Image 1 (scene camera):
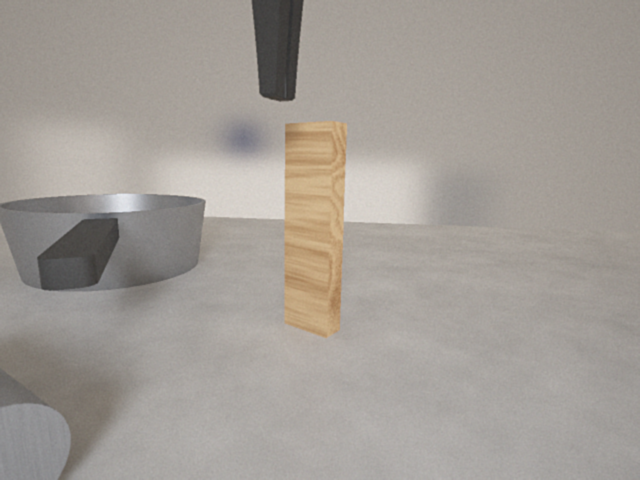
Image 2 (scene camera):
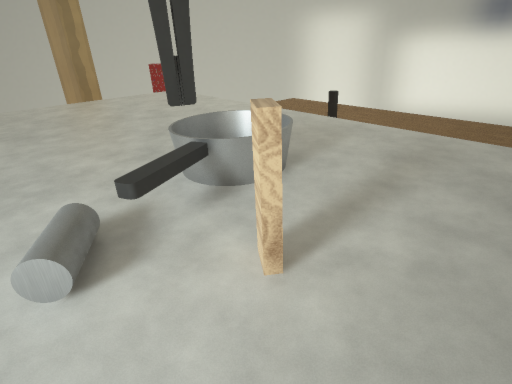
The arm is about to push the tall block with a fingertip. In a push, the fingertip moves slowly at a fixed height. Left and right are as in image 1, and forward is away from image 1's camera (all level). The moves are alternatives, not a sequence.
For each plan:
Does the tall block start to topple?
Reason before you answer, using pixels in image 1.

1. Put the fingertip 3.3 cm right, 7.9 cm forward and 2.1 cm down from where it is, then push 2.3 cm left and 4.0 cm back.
Center of mass: (313, 230)
Path: (342, 154) to (304, 152)
The push is 10.5 cm up, and the edge of the base is 0.7 cm past the center of mass.
Tipping takes table friction over about 0.1, and most tables have more.
Answer: Yes

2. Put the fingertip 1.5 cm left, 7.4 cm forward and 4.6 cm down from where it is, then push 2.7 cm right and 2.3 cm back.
Center of mass: (313, 230)
Path: (267, 193) to (308, 197)
The push is 7.9 cm up, and the edge of the base is 1.6 cm past the center of mass.
Tipping takes table friction over about 0.2, and most tables have more.
Answer: Yes
